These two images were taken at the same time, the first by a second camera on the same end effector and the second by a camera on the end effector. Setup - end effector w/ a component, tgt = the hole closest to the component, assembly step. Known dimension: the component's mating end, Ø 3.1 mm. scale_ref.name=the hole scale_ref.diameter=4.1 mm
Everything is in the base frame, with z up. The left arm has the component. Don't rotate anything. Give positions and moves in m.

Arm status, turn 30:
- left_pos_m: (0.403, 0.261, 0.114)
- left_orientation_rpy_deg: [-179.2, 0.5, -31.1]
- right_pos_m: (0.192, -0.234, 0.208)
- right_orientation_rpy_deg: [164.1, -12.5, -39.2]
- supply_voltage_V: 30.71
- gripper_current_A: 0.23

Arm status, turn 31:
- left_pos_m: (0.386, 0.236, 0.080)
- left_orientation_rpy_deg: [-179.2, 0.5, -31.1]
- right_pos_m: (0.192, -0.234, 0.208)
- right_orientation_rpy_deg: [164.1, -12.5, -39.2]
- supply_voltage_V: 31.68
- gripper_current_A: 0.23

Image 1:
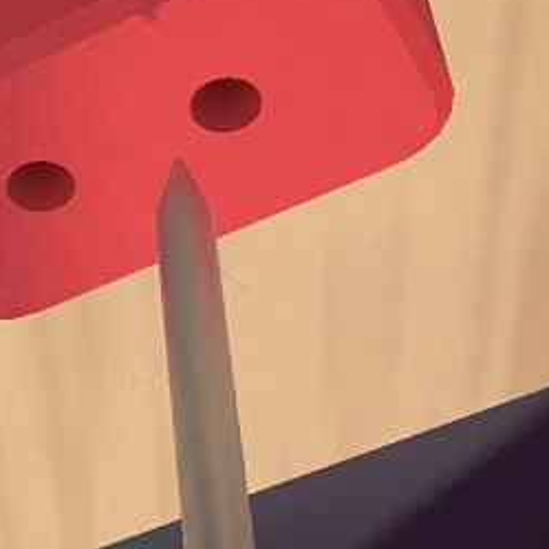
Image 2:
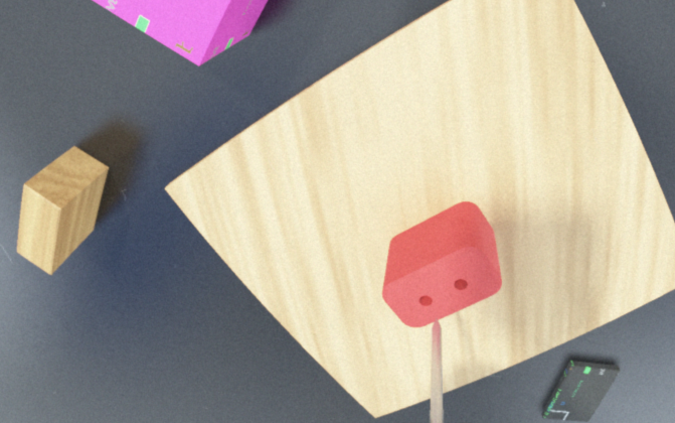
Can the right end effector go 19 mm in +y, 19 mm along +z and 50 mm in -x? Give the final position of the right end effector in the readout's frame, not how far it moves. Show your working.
Now at (0.192, -0.234, 0.208)
Move by (-0.050, 0.019, 0.019)
x: 0.192 - 0.050 = 0.142
y: -0.234 + 0.019 = -0.215
z: 0.208 + 0.019 = 0.227
Answer: (0.142, -0.215, 0.227)
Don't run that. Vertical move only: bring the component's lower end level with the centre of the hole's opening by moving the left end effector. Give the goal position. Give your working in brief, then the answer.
Now at (0.386, 0.236, 0.080)
Move by (0.000, 0.000, -0.006)
x: 0.386 + 0.000 = 0.386
y: 0.236 + 0.000 = 0.236
z: 0.080 - 0.006 = 0.074
Answer: (0.386, 0.236, 0.074)
